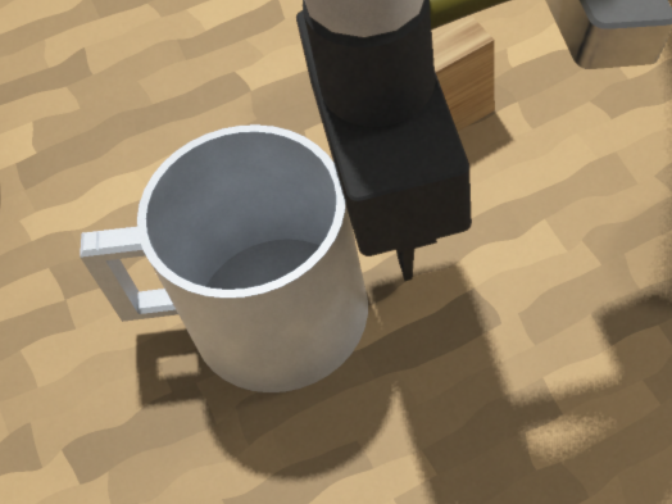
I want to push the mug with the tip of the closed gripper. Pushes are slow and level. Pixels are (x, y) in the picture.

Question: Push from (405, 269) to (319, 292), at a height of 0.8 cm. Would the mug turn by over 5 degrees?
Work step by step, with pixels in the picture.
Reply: In the picture, it goes mostly left.
The center of mass is at (252, 273). Projected to the push's height, it's at (265, 305).
The push's line passes through the center of mass.
Pushing left, through the center of mass, slides it with almost no turn.
Answer: No.
